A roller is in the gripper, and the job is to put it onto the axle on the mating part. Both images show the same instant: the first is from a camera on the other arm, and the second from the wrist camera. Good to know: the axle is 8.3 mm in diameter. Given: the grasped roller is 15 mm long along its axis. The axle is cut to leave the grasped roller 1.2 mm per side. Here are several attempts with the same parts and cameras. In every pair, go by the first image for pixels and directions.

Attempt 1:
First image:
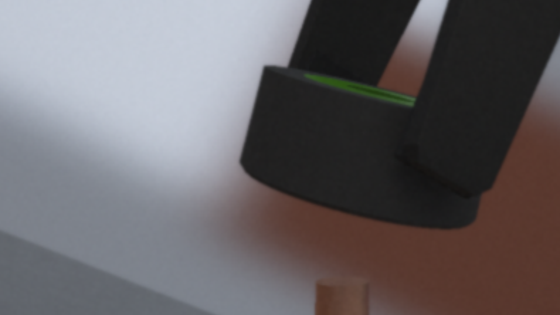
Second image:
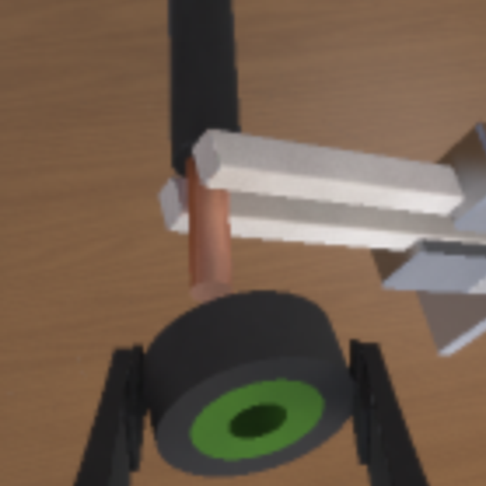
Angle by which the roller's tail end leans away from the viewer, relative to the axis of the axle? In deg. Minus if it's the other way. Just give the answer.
-6

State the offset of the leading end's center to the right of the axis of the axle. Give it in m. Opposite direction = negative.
0.0021
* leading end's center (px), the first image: (356,192)
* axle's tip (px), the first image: (342,281)
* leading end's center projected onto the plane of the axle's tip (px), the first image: (356,285)

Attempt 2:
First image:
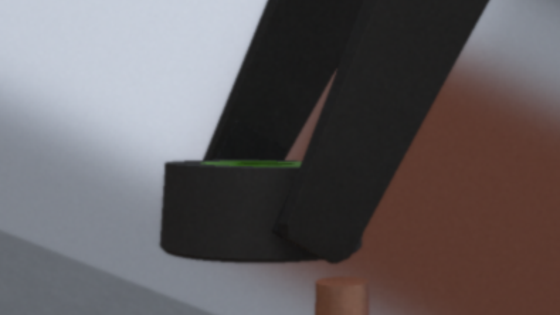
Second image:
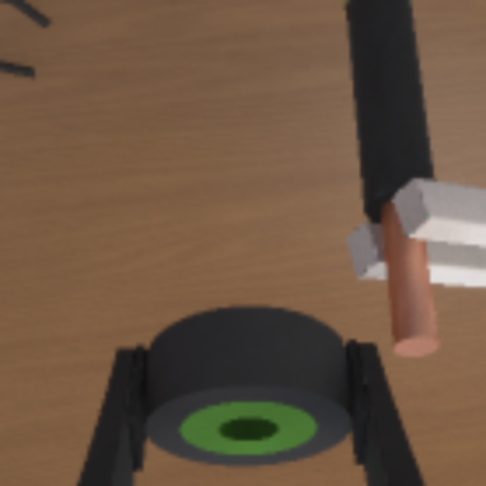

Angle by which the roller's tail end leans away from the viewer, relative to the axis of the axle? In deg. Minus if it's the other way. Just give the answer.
0

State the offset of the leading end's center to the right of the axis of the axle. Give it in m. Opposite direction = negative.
-0.0133
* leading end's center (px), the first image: (262,248)
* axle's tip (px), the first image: (342,281)
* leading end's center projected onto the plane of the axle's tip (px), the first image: (262,254)

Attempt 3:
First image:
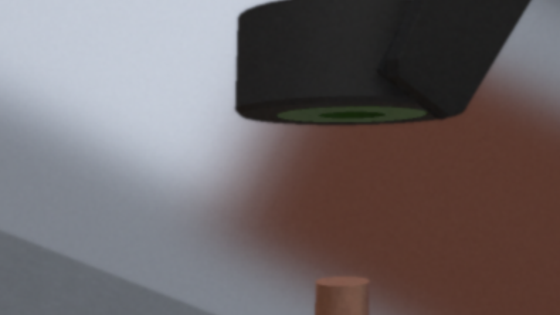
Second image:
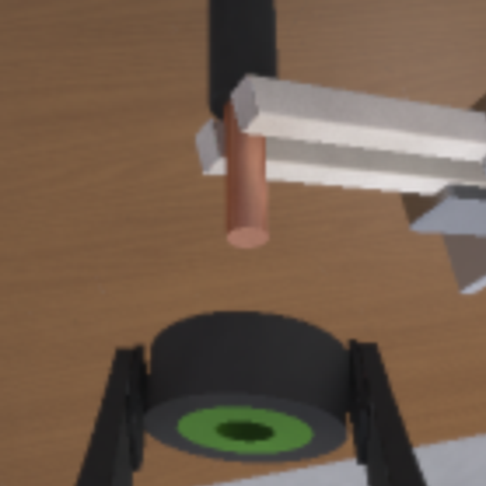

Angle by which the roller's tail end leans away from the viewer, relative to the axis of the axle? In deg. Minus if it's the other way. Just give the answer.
5

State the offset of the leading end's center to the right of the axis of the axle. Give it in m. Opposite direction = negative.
0.0013
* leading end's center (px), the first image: (352,115)
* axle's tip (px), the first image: (342,281)
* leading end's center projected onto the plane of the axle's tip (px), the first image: (351,280)

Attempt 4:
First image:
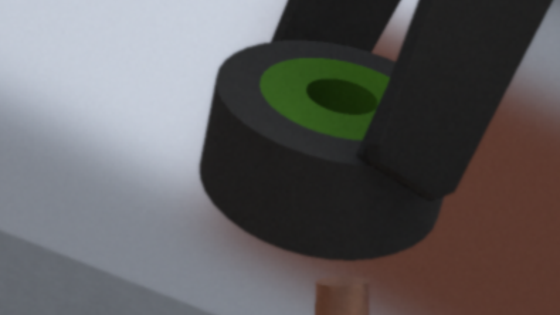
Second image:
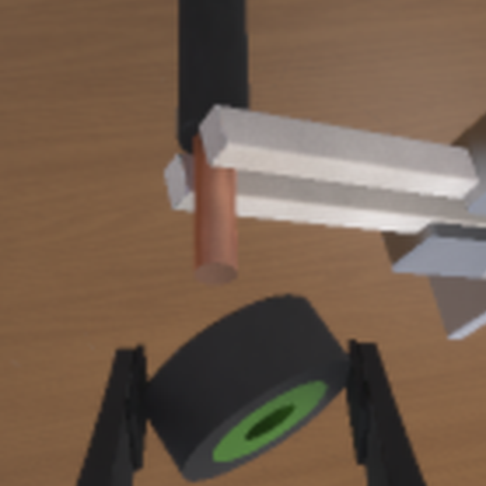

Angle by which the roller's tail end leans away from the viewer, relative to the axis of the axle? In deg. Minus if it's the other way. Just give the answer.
-29

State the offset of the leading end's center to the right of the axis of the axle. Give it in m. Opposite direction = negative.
-0.0034
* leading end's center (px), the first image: (320,184)
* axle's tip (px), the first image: (342,281)
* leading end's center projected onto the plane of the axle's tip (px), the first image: (319,285)

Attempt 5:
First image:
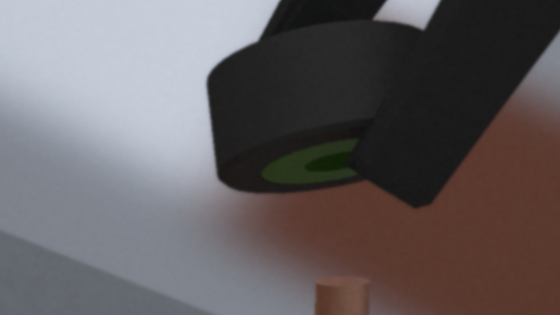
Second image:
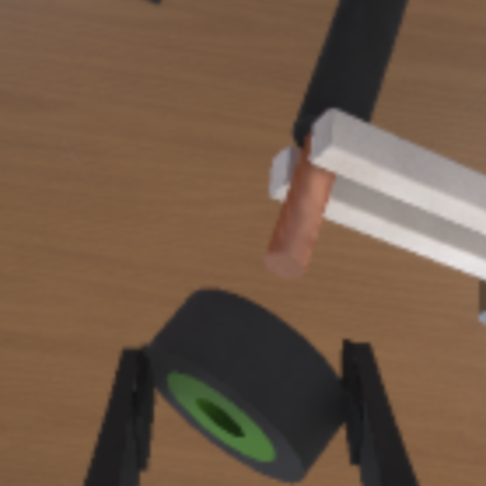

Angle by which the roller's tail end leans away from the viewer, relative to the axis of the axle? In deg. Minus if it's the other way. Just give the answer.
16

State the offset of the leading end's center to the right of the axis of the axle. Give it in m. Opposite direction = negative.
-0.0007
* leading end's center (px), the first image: (339,161)
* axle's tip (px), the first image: (342,281)
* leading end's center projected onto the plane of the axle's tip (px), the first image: (338,285)
